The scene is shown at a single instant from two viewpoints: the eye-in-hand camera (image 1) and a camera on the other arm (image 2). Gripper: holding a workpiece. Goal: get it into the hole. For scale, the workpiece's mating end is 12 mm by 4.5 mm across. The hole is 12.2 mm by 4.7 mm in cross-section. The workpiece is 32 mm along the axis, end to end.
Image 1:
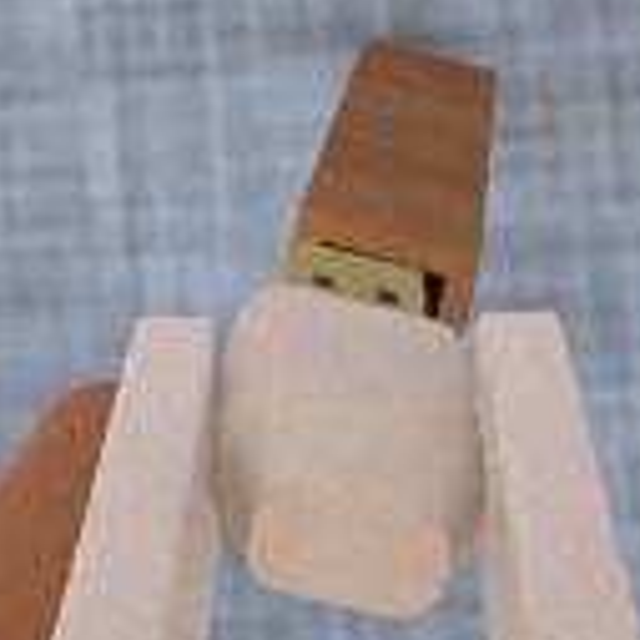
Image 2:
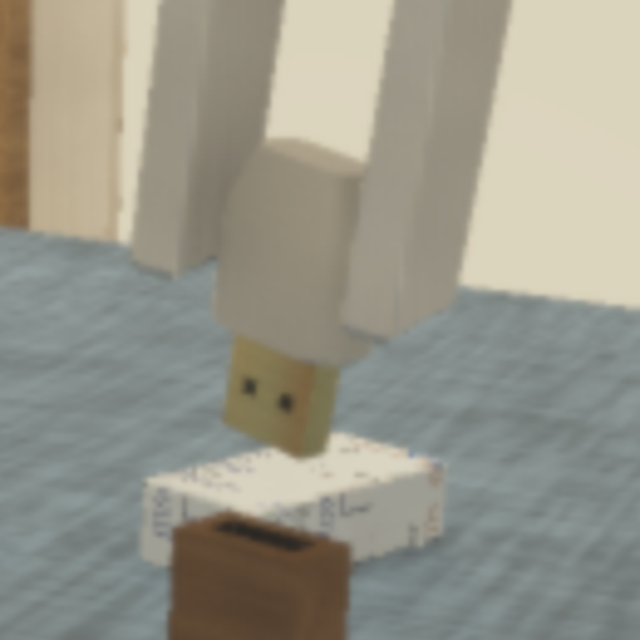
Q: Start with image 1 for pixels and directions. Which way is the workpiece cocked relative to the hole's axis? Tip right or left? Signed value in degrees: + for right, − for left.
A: -8.3
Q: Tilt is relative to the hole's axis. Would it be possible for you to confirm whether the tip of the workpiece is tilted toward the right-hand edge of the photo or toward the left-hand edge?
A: It is tilted toward the left-hand edge.
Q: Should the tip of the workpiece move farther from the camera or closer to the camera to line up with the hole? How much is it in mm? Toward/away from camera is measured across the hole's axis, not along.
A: Farther, 4.3 mm
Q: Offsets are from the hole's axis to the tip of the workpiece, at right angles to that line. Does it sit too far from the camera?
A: No.
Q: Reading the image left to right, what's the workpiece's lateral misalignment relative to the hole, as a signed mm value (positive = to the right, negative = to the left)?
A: -2.7 mm
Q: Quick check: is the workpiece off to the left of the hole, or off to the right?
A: It's off to the left.
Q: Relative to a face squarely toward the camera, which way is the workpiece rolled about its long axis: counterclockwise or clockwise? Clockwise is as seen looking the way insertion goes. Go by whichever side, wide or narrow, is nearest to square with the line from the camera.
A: Clockwise
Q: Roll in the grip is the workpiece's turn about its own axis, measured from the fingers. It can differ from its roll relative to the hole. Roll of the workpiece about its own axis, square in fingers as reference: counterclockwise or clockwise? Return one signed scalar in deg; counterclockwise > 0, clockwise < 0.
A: -14.9
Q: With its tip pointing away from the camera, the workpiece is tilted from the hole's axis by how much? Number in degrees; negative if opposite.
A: -2.0
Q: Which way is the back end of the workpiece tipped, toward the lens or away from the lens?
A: Away from the lens
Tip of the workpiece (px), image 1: [348, 277]
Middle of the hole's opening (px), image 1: [378, 283]
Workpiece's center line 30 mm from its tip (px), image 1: [348, 531]
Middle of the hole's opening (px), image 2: [262, 535]
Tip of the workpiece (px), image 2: [273, 439]
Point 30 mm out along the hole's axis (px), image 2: [277, 262]
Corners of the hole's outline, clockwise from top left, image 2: [205, 527], [232, 519], [319, 543], [292, 552]
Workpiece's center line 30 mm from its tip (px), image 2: [315, 173]
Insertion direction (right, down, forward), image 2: [-0.06, 0.93, 0.37]
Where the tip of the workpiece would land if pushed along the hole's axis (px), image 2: [268, 522]
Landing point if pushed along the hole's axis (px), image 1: [362, 228]
